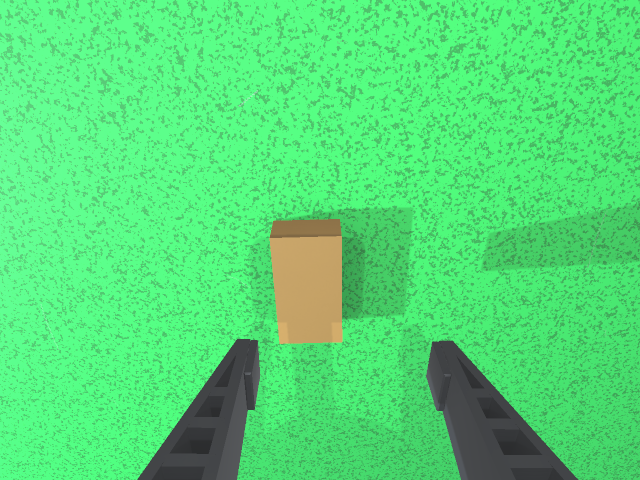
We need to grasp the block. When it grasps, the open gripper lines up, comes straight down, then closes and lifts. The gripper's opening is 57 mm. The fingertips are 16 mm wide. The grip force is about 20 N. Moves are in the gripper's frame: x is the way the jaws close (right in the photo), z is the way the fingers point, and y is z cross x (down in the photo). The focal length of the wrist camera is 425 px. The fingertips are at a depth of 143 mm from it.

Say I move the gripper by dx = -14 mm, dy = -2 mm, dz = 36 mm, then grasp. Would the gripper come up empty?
No.

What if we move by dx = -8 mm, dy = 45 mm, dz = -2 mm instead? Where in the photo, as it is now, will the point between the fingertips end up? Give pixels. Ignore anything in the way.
(319, 451)

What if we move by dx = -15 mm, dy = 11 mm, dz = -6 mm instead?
(299, 394)

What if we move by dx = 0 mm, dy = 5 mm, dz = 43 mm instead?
(338, 294)

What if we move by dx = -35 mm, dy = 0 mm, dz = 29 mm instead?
(251, 305)

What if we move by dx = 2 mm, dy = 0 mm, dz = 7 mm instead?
(349, 343)

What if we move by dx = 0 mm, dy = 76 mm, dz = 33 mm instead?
(333, 427)

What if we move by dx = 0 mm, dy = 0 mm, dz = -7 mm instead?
(345, 373)

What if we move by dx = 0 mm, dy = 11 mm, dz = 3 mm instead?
(342, 375)
